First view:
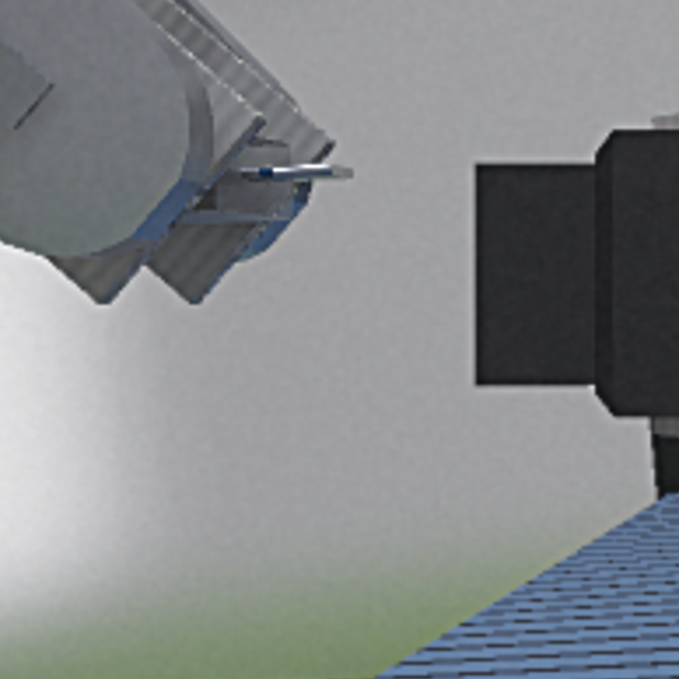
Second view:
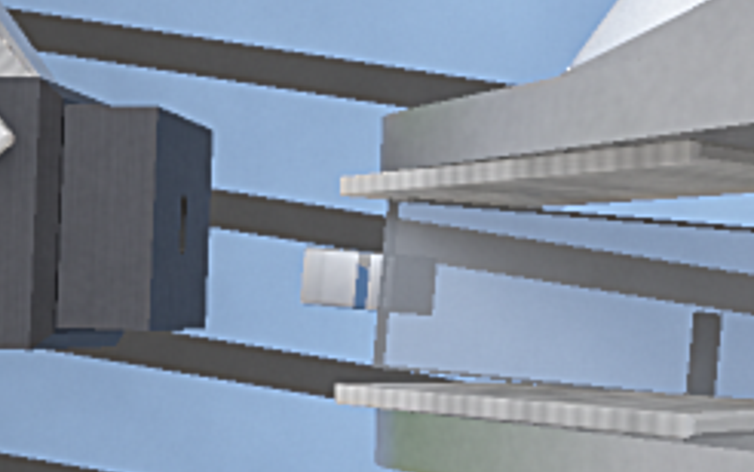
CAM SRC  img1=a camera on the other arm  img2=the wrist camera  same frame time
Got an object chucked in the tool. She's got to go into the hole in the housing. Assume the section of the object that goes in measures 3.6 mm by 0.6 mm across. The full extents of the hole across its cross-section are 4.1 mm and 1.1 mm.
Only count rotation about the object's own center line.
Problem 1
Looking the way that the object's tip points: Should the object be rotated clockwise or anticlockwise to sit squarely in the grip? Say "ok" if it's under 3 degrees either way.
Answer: ok
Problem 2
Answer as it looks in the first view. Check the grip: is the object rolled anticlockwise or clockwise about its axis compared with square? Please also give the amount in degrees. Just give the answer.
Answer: 0 degrees
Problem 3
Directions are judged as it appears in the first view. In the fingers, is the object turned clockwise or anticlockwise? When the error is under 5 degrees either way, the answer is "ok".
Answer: ok
